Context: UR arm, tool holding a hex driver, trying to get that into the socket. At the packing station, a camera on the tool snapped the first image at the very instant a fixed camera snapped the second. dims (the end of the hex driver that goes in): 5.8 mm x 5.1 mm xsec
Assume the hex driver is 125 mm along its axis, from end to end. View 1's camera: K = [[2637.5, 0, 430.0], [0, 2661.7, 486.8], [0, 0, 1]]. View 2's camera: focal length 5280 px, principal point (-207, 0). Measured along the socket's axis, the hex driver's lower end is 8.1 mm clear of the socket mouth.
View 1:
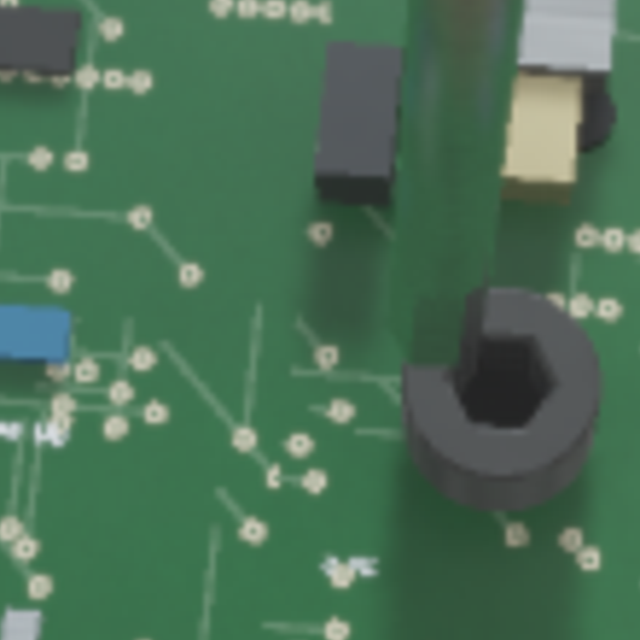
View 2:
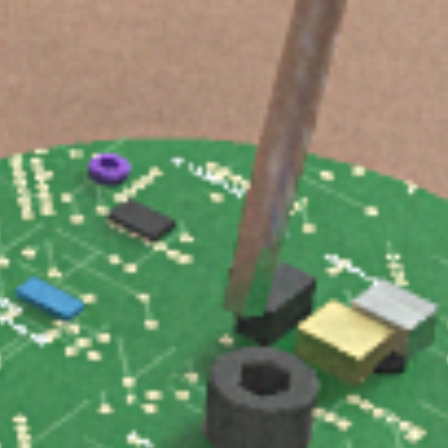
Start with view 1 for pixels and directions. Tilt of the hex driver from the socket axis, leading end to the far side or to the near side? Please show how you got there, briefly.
If it were straight, the hex driver would be seen about 18° from end-on
It's seen about 27° from end-on
Its top leans 27 - 18 = 9° to the far side, so its leading end points to the near side
Final answer: Near side
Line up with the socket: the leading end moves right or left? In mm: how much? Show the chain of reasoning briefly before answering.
Leading end at (434, 332), socket at (501, 381)
Gap along the axis ≈ 8.1 mm
Pushed straight in, it lands at (435, 372)
Its miss has a component of 65.6 px left
Scale that way ≈ 15.53 px/mm
Offset = 65.6 / 15.53 = 4.2 mm
Final answer: 4.2 mm right
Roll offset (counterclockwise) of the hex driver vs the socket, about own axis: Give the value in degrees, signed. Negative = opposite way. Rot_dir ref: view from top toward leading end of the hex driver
3
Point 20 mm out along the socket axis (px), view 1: (507, 277)
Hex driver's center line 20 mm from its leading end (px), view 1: (450, 166)
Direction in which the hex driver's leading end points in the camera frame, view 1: [-0.04, 0.39, 0.92]
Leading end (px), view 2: (242, 306)
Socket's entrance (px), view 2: (263, 377)
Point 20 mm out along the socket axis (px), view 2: (280, 241)
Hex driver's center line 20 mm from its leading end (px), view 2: (279, 162)
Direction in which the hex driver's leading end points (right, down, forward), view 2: [-0.17, 0.87, 0.47]
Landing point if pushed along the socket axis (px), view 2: (235, 361)
